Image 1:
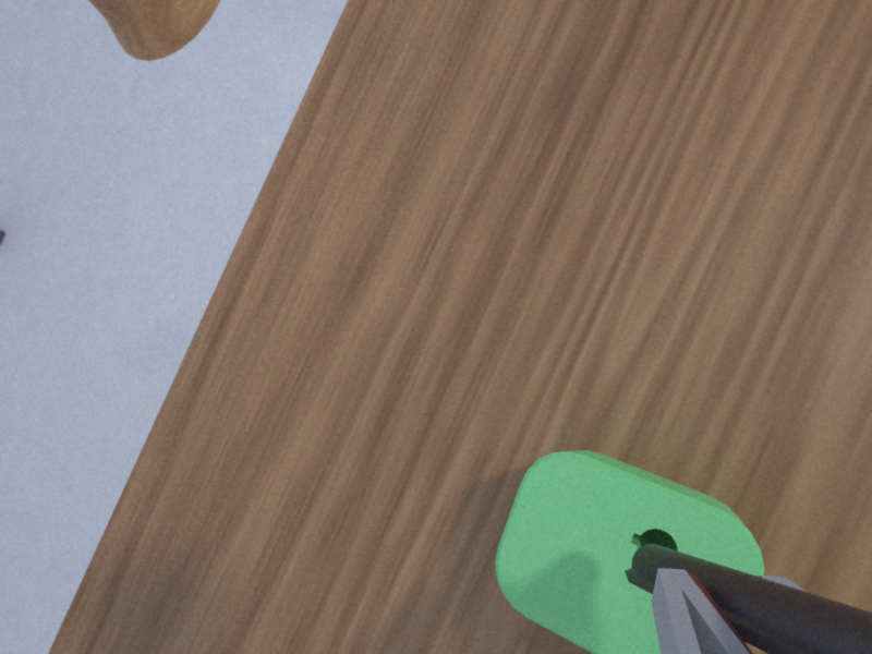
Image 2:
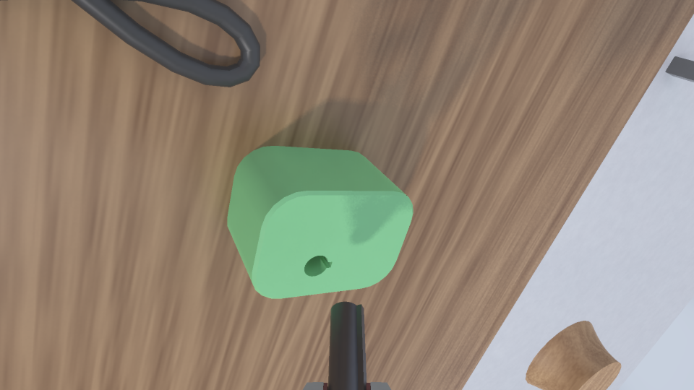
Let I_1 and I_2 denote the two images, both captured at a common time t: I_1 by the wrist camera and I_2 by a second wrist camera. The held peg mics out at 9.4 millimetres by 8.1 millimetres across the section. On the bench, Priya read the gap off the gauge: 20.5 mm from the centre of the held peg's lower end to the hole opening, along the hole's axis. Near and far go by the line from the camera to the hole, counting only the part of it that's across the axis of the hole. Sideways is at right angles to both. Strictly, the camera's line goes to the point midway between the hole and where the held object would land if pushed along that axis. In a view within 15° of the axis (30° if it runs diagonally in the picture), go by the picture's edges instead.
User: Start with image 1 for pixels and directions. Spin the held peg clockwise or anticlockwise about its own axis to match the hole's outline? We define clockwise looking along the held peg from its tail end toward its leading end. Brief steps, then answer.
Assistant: Across its leading end, its midline runs from (644, 545) to (660, 588)
Matched to the hole, that would run from (658, 545) to (646, 588)
So it's rolled about 39° anticlockwise
Final answer: clockwise
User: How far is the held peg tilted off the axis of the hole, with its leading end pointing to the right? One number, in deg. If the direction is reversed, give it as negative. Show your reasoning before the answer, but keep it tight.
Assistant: Leading end at (652, 566)
30 mm back along its center line: (749, 605)
If it were straight, that would be at (643, 608)
The difference has a component of 107.3 px to the right
At about 8.05 px/mm, that's 107.3 / 8.05 = 13.3 mm
Its tail end leans asin(13.3 / 30) = 26° that way, so its leading end points to the left
Final answer: -26
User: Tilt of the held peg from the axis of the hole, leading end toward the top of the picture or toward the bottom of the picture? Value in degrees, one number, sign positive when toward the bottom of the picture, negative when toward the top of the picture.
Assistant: 2
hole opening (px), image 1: (657, 548)
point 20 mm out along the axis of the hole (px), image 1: (653, 566)
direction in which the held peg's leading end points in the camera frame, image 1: [-0.07, 0.22, 0.97]
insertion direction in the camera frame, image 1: [0.38, 0.18, 0.91]
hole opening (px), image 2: (316, 266)
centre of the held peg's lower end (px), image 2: (344, 310)
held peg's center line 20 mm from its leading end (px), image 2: (344, 377)
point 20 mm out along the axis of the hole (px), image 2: (343, 309)
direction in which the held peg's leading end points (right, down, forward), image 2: [0.00, -0.61, 0.79]
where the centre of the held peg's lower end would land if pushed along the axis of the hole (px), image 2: (316, 266)
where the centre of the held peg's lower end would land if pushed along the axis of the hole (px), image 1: (656, 548)
